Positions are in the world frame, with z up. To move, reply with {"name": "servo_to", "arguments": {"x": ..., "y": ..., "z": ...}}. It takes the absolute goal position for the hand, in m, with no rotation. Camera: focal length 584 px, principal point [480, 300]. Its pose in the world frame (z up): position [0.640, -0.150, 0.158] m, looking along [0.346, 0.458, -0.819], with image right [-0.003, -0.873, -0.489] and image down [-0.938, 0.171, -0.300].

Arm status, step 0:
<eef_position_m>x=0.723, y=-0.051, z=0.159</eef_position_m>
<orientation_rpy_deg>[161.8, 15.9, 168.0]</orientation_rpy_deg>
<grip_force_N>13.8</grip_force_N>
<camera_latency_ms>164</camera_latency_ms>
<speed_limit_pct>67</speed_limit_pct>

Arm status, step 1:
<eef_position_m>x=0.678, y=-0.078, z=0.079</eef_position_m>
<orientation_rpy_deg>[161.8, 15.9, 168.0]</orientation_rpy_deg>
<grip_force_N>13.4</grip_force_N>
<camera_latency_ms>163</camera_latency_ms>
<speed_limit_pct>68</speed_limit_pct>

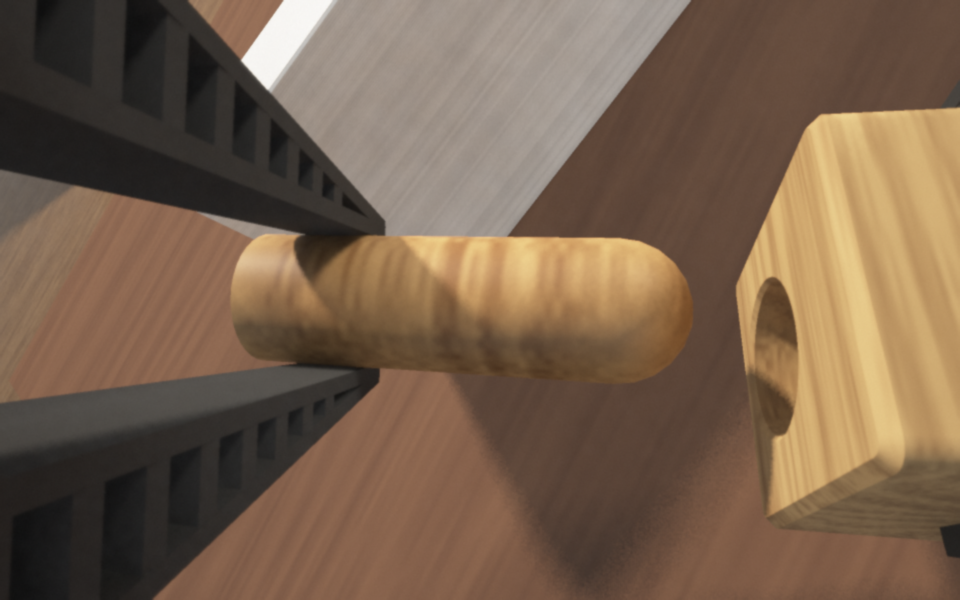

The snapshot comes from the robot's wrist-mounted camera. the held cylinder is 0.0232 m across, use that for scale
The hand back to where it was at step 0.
{"name": "servo_to", "arguments": {"x": 0.723, "y": -0.051, "z": 0.159}}
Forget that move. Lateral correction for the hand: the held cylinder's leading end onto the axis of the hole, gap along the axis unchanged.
{"name": "servo_to", "arguments": {"x": 0.672, "y": -0.077, "z": 0.077}}
